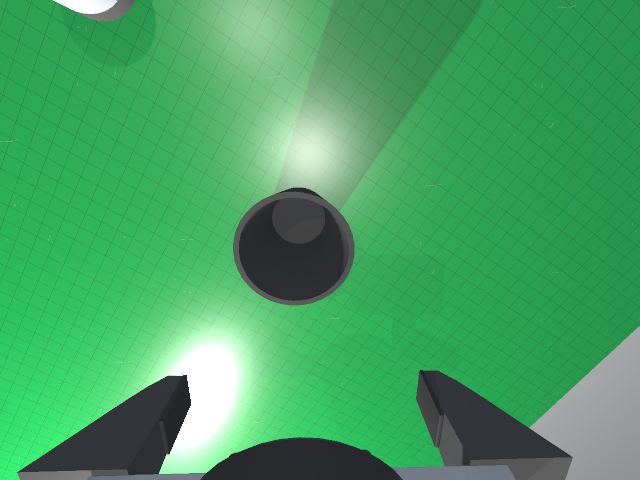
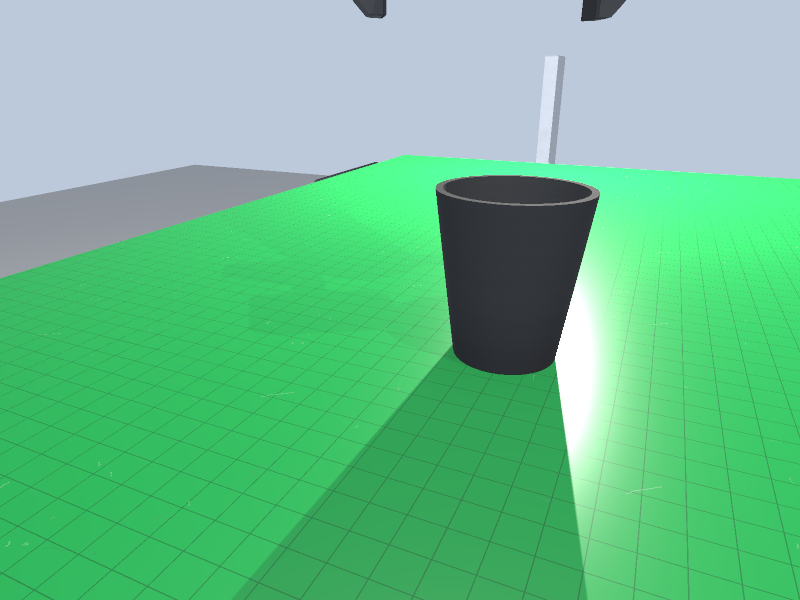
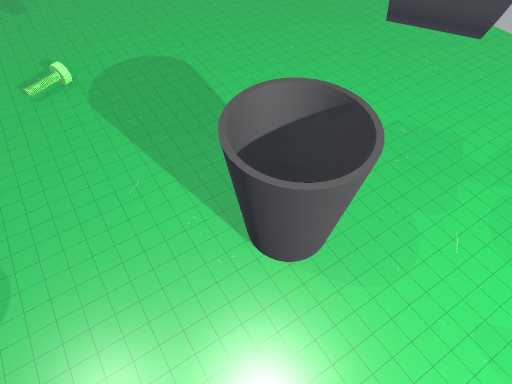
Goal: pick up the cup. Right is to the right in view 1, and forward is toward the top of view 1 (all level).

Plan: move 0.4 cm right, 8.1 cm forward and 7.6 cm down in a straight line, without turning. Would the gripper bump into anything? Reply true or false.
false
